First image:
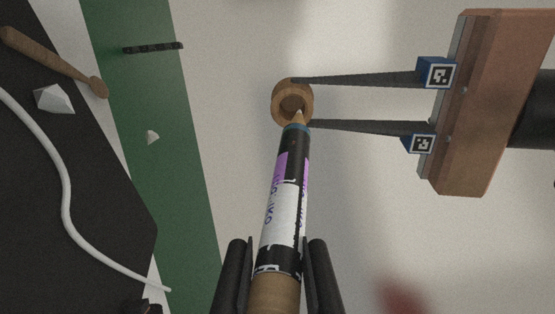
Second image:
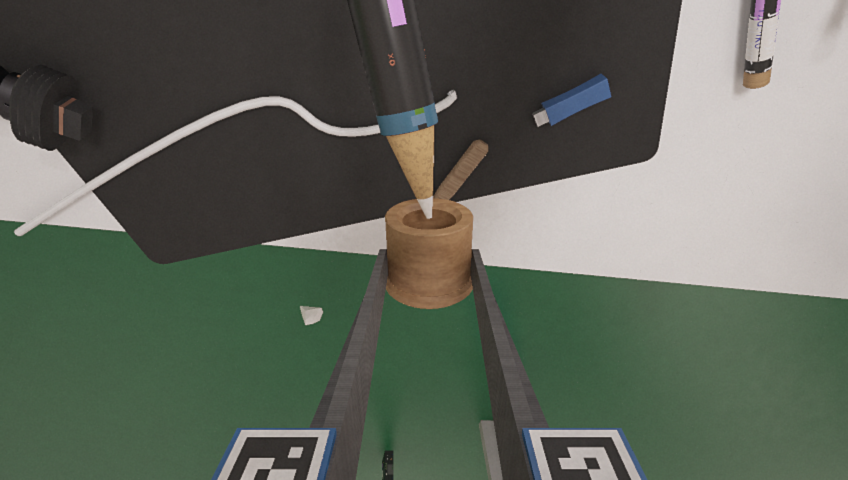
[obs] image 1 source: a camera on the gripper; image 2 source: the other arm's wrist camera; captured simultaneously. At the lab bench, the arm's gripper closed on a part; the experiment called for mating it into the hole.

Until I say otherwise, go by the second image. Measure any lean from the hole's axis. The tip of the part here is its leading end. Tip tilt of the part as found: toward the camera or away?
As found, the tip is tilted 4.0° toward the camera.

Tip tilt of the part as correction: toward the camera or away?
As correction, the tip should be tilted 4.0° away from the camera.

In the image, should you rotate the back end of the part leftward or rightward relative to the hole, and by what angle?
Rightward, 11.7°

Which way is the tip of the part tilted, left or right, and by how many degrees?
Right, 11.7 degrees

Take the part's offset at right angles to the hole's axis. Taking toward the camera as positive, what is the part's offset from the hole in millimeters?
5.6 mm

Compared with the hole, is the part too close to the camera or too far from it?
Too close
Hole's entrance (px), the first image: (291, 109)
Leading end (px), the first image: (299, 110)
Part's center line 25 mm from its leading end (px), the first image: (296, 130)
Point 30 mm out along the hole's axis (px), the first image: (290, 124)
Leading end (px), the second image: (429, 217)
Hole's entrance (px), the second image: (429, 214)
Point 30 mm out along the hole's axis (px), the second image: (429, 129)
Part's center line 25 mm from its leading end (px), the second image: (413, 145)
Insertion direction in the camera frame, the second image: [0.00, 0.88, 0.48]
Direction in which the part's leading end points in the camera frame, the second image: [0.20, 0.89, 0.41]
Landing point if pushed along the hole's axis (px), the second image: (429, 221)
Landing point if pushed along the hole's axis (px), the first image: (299, 109)
